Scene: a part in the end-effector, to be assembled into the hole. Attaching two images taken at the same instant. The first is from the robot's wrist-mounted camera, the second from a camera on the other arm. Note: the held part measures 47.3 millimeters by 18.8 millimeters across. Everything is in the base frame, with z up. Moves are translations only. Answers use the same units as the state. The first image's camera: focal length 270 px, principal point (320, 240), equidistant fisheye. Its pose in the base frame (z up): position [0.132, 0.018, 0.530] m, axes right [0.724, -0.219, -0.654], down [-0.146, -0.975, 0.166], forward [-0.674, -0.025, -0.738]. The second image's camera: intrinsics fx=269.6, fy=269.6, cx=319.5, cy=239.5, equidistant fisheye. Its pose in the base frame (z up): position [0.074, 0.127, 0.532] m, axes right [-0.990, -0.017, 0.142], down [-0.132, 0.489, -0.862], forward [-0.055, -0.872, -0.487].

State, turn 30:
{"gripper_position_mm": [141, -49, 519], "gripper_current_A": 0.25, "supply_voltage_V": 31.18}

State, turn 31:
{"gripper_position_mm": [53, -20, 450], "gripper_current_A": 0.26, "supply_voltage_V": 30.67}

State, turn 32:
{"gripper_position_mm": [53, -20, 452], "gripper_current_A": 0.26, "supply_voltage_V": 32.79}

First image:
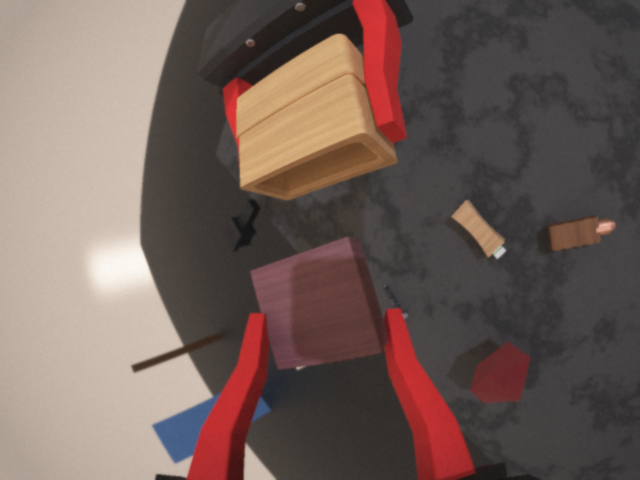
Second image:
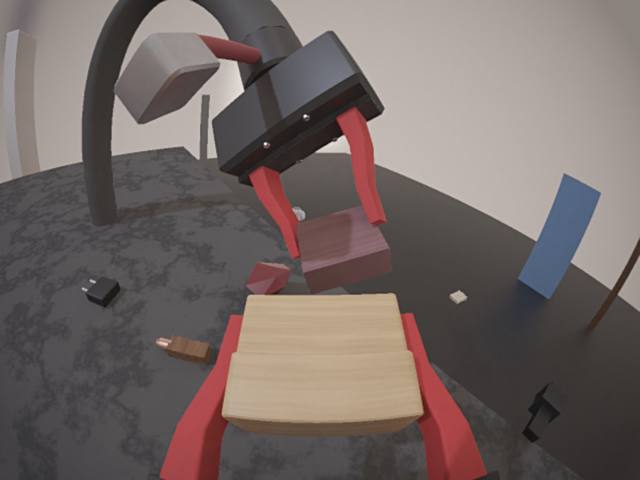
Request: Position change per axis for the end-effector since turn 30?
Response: [-88, 29, -67]
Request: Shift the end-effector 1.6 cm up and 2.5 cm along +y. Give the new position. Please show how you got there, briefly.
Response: Now at [53, -20, 452]
Move by [0, 25, 16]
x: 53 + 0 = 53
y: -20 + 25 = 5
z: 452 + 16 = 468
Final answer: [53, 5, 468]
